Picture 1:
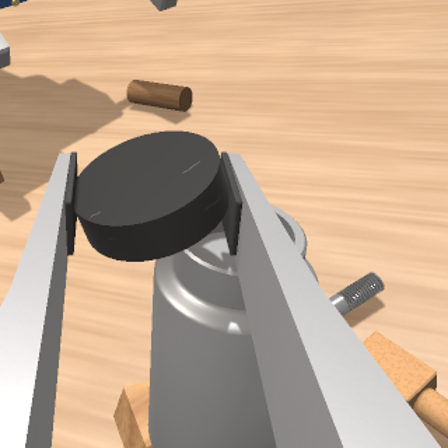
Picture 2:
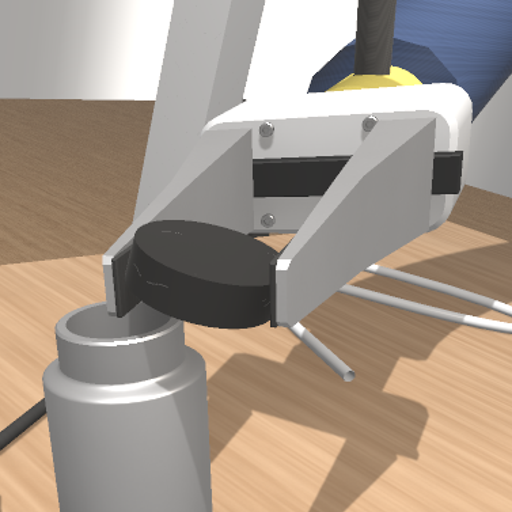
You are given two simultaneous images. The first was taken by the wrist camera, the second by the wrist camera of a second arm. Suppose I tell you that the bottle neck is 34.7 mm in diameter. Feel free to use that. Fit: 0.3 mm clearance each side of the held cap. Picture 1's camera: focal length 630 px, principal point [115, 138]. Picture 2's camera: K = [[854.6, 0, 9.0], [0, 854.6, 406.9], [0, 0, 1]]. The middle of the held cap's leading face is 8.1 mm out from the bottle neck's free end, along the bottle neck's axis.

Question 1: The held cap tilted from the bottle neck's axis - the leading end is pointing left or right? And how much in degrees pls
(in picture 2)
17 degrees left
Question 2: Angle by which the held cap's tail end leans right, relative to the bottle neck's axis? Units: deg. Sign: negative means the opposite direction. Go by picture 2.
17
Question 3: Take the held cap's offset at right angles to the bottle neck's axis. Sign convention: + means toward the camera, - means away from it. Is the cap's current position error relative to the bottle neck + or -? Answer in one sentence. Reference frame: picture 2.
The error is +.
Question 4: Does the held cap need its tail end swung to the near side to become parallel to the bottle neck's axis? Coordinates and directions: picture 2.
No
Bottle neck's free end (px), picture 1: [240, 231]
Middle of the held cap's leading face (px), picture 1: [156, 209]
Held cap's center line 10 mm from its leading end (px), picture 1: [145, 178]
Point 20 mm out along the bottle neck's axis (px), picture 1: [247, 167]
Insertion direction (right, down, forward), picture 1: [0.00, 0.88, 0.48]
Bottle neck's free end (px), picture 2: [118, 319]
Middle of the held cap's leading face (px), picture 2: [199, 292]
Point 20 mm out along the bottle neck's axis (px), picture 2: [111, 246]
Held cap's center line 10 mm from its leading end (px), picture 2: [209, 256]
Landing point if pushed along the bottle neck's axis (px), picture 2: [200, 322]
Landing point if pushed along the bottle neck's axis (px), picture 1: [155, 234]
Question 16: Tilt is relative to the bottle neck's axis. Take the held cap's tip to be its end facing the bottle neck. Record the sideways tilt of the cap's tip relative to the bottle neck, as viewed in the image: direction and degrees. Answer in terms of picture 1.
Right, 18°
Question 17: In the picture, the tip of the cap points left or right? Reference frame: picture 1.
right
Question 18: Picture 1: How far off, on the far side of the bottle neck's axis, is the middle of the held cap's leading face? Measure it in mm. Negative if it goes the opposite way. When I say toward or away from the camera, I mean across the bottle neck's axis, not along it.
-5.1
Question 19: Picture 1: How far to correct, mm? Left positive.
-22.1 mm
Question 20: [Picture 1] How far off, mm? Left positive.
22.1 mm
